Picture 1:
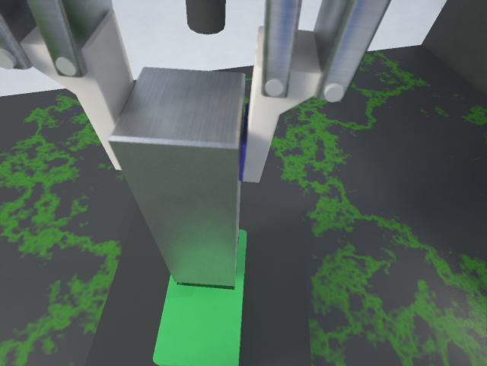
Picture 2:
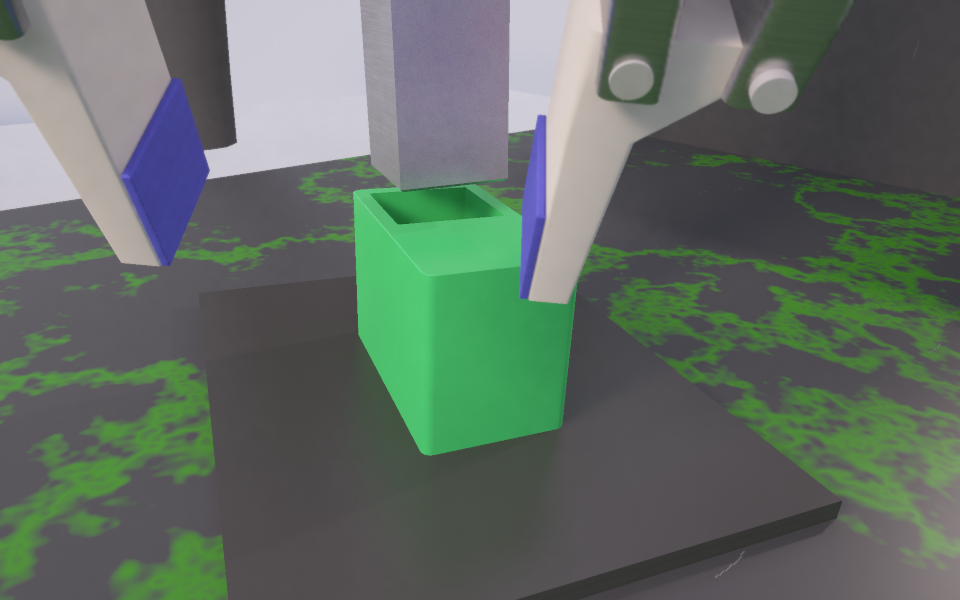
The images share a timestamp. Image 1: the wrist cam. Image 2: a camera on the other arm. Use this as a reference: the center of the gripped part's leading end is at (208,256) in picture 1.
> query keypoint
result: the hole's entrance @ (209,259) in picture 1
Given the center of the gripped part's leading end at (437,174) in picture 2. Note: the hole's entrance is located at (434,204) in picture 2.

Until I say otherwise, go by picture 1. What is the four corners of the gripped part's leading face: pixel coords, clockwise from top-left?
(186,230), (237,233), (233,284), (176,281)
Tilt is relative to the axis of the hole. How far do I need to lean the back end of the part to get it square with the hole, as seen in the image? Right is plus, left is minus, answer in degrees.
2°
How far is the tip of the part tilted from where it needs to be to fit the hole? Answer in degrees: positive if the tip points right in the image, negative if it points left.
+2°
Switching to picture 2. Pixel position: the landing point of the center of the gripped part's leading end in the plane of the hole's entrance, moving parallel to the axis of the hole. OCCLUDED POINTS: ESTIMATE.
(436,206)
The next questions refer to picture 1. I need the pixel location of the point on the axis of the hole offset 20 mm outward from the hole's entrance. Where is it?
(209,247)
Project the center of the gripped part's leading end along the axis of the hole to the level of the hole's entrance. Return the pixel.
(208,262)
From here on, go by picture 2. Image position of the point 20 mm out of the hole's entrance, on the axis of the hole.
(435,148)
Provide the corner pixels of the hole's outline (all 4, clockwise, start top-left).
(369,193), (465,187), (505,215), (397,224)
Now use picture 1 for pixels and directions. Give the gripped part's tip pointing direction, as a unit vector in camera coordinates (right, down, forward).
[-0.03, 0.60, 0.80]
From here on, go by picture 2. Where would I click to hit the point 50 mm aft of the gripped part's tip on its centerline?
(432,20)
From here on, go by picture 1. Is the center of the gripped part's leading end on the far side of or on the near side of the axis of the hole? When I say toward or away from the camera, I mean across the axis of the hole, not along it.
near side
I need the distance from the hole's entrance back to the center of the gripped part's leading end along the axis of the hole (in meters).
0.0116 m
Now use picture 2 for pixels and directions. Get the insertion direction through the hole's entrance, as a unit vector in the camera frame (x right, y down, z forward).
[-0.04, 0.91, 0.41]
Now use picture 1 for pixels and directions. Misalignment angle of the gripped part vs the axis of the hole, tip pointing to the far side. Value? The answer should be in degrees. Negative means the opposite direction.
-1
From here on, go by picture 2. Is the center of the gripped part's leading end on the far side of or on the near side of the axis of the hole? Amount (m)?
near side, 0.0024 m
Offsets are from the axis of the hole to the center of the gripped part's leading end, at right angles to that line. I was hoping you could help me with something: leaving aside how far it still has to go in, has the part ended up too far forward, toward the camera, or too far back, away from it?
forward
